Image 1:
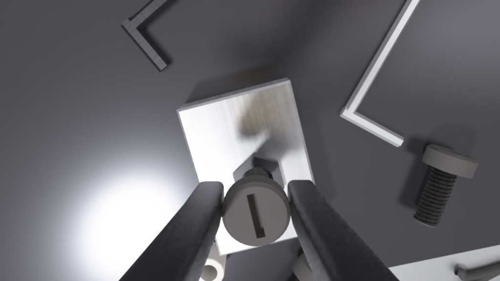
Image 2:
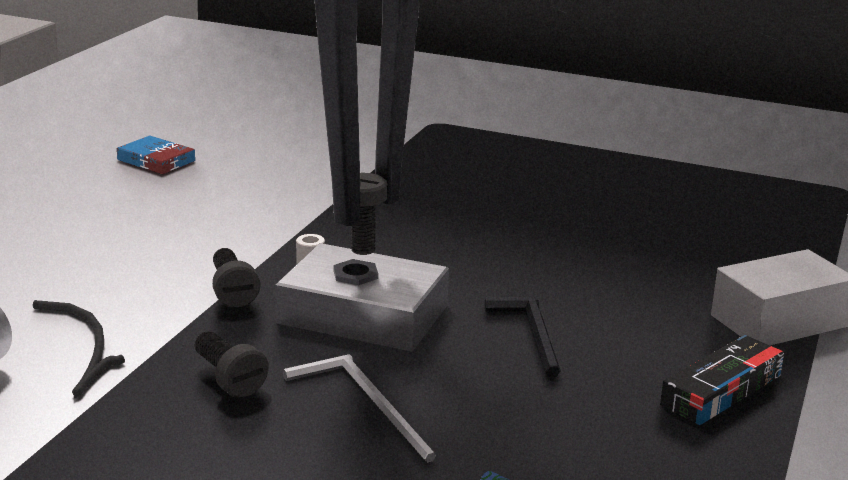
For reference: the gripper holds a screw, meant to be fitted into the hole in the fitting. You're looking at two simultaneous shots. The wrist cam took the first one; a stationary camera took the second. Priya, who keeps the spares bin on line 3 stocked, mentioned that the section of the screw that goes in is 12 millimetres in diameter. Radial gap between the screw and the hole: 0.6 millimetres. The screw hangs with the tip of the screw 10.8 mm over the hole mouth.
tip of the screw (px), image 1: [255, 181]
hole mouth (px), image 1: [258, 181]
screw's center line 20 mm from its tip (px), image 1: [255, 198]
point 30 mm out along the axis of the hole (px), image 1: [259, 205]
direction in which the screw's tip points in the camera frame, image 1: [0.01, -0.21, 0.98]
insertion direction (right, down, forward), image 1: [0.01, -0.20, 0.98]
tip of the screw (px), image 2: [363, 250]
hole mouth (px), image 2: [355, 269]
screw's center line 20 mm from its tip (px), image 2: [363, 212]
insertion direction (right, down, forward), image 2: [-0.03, 0.91, 0.42]
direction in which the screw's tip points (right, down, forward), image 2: [-0.02, 0.91, 0.42]
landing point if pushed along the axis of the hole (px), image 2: [363, 270]
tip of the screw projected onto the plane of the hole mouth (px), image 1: [255, 174]
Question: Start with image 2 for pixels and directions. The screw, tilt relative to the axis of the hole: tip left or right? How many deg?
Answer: 0.7 deg right
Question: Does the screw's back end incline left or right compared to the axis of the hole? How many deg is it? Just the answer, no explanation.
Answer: 0.7 deg left
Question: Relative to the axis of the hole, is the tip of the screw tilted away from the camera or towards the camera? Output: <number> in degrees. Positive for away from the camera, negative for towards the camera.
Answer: -0.2
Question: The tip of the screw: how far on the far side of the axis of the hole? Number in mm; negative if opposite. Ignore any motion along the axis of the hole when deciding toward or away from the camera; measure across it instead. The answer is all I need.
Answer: -0.8
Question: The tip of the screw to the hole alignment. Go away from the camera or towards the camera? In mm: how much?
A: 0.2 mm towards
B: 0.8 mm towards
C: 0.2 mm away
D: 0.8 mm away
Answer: D
